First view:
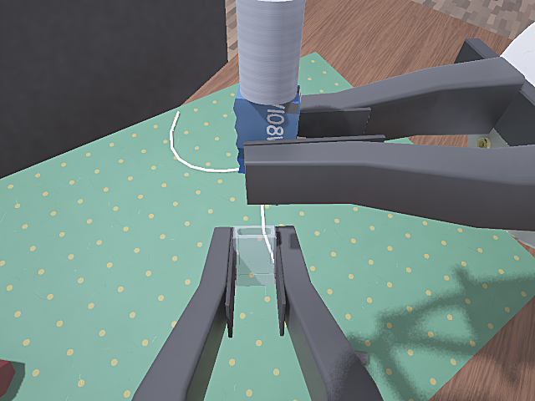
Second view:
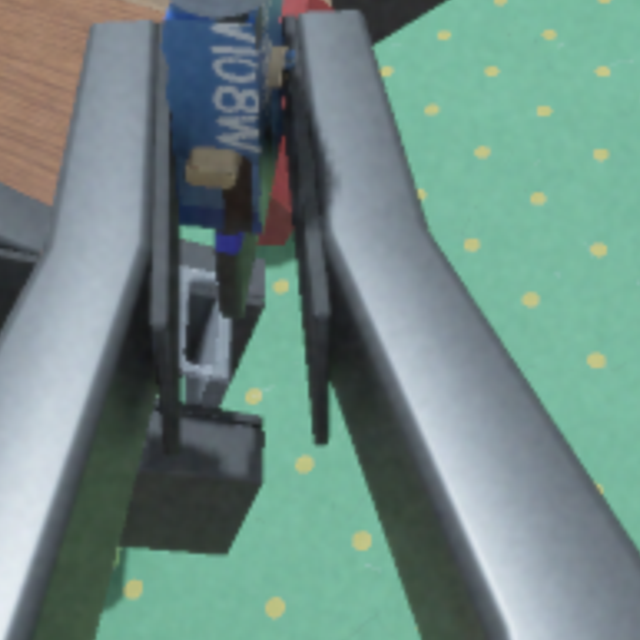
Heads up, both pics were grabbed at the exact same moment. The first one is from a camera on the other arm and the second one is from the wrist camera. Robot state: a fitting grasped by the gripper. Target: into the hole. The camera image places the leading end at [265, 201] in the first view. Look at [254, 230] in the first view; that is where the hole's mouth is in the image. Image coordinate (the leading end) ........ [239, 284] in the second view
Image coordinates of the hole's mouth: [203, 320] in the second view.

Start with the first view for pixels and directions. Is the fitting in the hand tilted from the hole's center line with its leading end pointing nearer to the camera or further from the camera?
Further
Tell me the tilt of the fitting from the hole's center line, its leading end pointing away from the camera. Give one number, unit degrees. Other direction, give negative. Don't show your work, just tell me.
17
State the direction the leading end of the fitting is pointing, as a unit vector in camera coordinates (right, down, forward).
[-0.02, 0.64, 0.77]
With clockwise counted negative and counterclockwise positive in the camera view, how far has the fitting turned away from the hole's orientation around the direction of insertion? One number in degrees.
-9°
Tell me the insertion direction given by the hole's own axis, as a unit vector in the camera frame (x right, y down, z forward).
[-0.01, 0.83, 0.56]
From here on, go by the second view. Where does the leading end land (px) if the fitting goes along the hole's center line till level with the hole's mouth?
[212, 350]
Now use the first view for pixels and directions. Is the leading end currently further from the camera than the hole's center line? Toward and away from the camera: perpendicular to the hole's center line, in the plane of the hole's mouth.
Yes
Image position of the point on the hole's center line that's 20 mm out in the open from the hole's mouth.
[253, 179]
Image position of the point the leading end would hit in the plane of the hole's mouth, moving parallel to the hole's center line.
[265, 228]
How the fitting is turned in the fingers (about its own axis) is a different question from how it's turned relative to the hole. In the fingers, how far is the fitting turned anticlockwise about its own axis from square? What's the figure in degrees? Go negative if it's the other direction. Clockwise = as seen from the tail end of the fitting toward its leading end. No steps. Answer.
-12
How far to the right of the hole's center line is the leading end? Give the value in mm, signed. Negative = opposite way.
4
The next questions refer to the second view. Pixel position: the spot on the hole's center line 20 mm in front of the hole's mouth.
[251, 196]
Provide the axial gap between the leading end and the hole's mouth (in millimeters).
11 mm
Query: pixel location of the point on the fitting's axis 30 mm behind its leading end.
[228, 58]
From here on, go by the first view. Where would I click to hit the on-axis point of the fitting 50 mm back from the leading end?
[269, 45]
